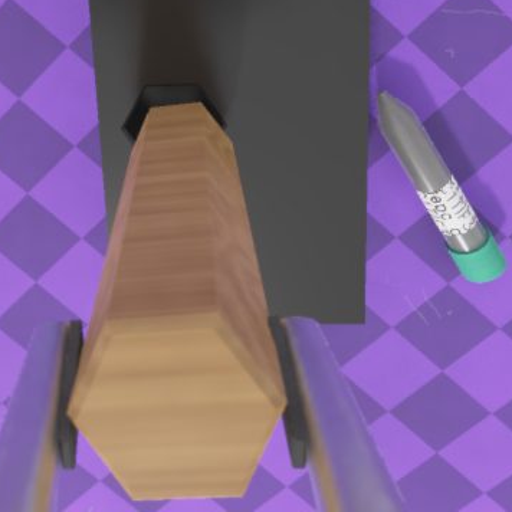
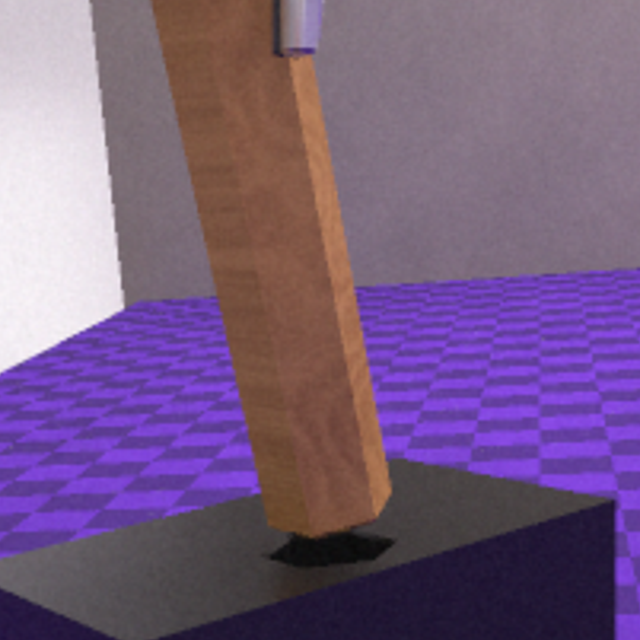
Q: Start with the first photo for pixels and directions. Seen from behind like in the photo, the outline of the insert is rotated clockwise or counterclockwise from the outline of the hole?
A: counterclockwise
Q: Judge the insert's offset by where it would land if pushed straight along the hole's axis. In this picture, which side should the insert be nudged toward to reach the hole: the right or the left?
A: It should be nudged toward the left.
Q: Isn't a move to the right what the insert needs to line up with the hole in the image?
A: No
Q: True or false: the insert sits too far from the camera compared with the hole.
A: True
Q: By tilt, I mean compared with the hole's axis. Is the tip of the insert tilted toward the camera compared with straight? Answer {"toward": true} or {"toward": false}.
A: {"toward": false}
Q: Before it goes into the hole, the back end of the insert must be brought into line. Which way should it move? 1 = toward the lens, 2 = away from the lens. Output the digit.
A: 2
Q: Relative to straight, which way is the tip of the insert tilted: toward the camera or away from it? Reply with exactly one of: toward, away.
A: away
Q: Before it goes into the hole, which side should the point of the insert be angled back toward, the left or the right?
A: It should be angled back toward the left.
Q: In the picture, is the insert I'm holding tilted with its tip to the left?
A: No
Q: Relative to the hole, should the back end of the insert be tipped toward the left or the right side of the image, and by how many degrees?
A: Toward the right side, 2 degrees
